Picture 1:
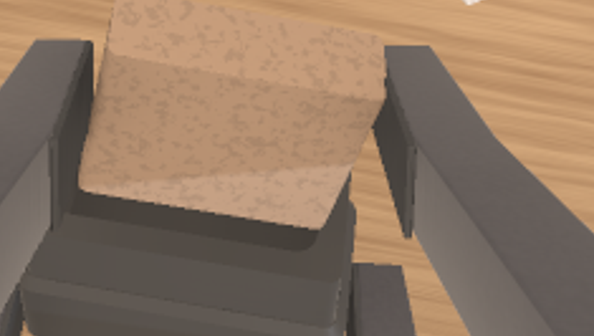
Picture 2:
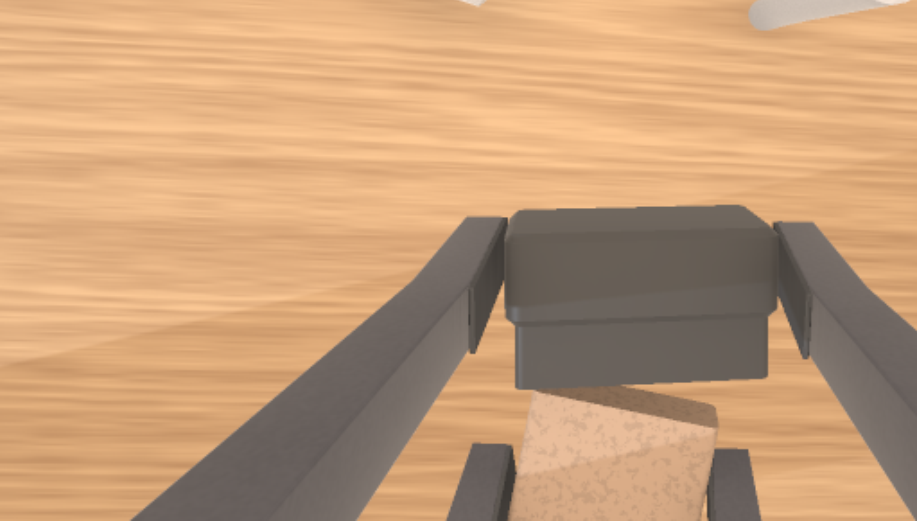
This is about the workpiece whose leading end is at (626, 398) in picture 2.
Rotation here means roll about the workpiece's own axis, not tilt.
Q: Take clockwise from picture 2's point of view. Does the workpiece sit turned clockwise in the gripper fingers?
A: no

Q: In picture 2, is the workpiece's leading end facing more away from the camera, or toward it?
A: toward

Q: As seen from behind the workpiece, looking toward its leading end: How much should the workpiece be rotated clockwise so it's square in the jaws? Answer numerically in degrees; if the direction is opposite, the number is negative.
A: -2

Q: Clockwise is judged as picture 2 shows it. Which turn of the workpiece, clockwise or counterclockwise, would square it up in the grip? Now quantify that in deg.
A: 2° clockwise
